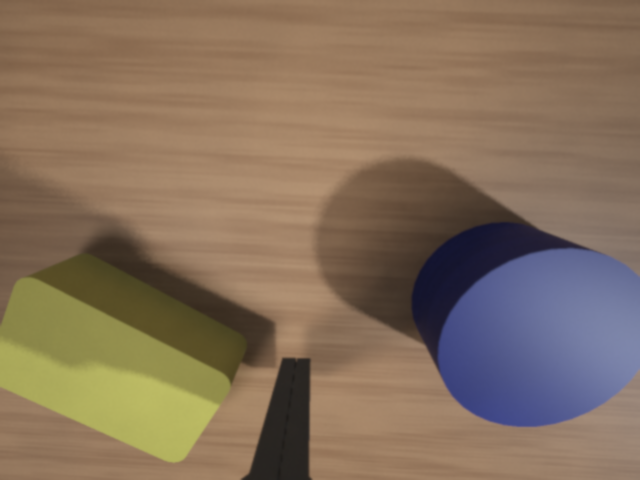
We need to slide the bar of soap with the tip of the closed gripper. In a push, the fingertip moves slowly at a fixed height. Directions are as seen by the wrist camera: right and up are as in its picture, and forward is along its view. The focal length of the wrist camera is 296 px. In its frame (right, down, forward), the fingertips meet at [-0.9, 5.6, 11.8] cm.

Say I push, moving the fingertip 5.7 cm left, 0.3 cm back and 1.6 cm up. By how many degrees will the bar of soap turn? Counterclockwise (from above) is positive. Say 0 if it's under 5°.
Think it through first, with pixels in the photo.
The push goes from [296, 382] to [148, 344].
In the photo, it goes mostly left.
The center of mass is at [128, 358].
The push's line passes above the center of mass.
Pushing left, above the center of mass, turns it counterclockwise.
Answer: 15

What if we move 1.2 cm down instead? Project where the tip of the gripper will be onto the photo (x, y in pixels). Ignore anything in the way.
[296, 411]
